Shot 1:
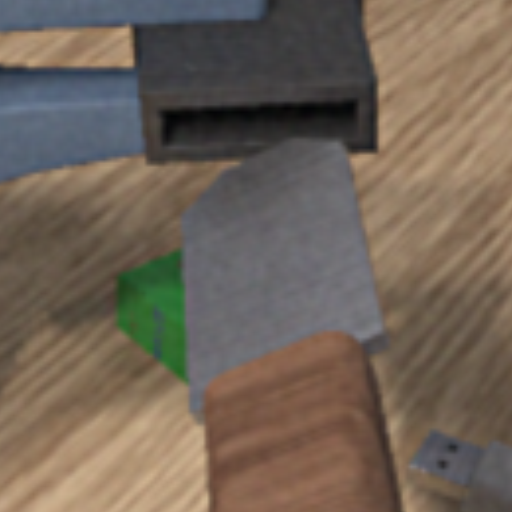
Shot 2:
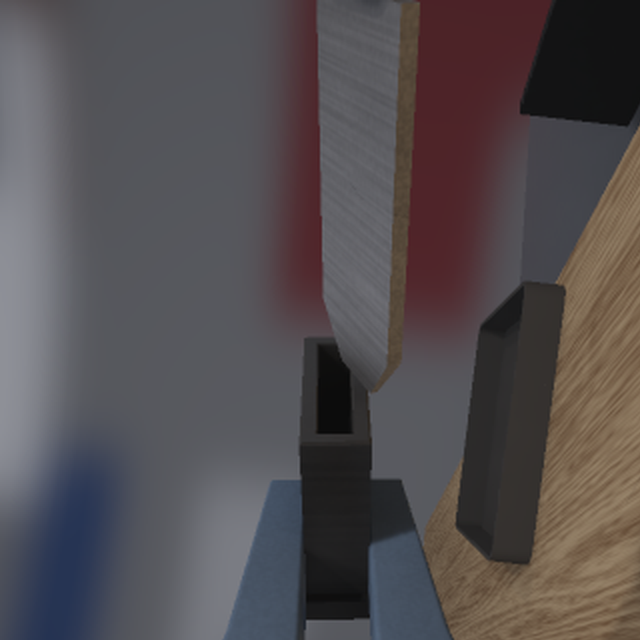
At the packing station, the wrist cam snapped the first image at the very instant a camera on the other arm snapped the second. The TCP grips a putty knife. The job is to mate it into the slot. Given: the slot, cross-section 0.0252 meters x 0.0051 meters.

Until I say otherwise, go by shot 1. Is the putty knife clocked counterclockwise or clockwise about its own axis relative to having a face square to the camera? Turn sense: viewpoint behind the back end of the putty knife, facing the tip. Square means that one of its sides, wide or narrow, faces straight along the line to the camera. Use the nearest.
Counterclockwise
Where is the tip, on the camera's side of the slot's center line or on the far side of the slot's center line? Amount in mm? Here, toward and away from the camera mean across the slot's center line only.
Far side, 3.7 mm
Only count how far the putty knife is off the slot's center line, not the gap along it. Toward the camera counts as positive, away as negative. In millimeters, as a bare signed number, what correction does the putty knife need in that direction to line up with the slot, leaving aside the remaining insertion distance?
3.7
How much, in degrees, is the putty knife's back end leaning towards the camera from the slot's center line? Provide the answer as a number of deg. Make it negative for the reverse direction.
0.0
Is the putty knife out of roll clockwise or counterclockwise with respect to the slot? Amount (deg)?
Counterclockwise, 22.9°
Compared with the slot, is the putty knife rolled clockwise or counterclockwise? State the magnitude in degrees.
Counterclockwise, 22.9°
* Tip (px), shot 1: (261, 157)
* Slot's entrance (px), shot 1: (260, 124)
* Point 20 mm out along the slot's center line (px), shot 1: (270, 201)
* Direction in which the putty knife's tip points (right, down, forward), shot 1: [-0.10, -0.68, 0.72]
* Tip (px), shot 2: (359, 375)
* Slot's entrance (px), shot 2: (334, 384)
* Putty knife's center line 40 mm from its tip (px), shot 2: (362, 85)
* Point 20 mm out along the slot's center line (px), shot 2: (333, 259)
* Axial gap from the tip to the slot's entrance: 1.6 mm
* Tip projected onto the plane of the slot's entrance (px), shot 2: (359, 384)
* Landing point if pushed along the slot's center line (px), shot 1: (260, 151)
